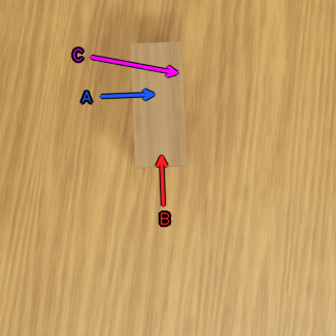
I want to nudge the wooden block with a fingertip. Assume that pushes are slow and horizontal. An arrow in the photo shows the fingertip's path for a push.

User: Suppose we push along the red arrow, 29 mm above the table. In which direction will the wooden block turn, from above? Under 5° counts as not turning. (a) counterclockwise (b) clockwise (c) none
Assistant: c
